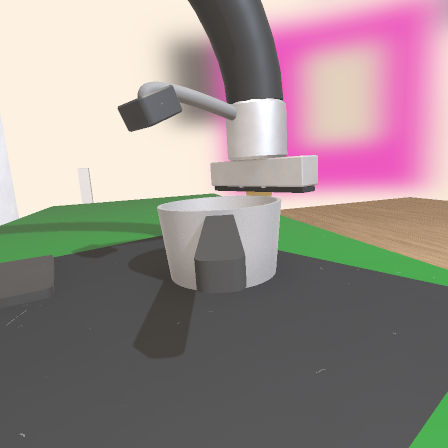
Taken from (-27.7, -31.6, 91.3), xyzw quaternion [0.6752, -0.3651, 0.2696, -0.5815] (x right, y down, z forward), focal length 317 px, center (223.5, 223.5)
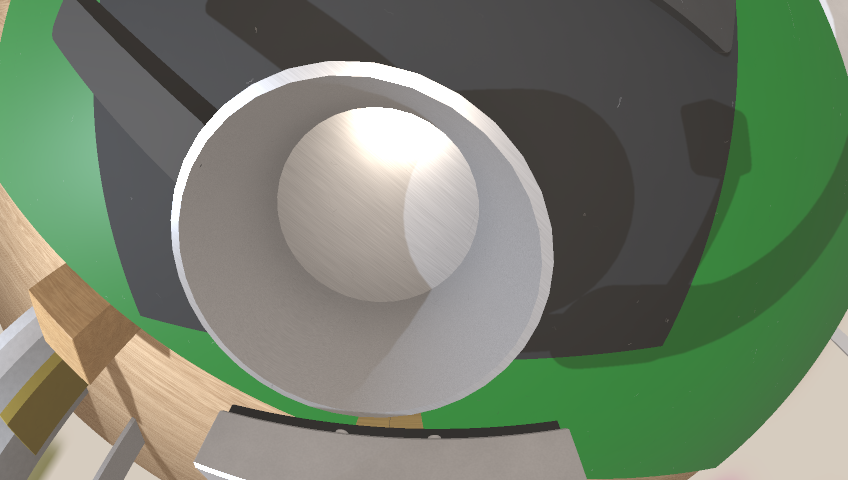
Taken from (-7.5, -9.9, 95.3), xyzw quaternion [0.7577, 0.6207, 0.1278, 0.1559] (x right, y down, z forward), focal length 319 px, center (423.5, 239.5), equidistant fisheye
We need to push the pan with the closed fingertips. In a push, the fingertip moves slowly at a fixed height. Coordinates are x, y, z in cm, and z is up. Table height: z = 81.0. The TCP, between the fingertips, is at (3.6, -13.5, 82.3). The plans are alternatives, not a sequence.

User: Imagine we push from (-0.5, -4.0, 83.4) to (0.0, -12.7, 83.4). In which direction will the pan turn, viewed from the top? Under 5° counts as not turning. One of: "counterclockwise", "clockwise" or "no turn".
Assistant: clockwise

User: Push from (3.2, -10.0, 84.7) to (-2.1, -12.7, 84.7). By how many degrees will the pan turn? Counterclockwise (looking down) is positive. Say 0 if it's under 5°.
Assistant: 0

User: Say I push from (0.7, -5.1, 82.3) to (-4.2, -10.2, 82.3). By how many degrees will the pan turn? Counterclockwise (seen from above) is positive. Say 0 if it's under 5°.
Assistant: 16

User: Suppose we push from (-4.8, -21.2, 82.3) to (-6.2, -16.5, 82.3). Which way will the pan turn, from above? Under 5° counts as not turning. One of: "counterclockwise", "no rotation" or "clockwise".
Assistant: clockwise

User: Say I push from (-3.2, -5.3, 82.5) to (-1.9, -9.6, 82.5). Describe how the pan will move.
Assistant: It slides, and turns clockwise by about 15° (seen from above).
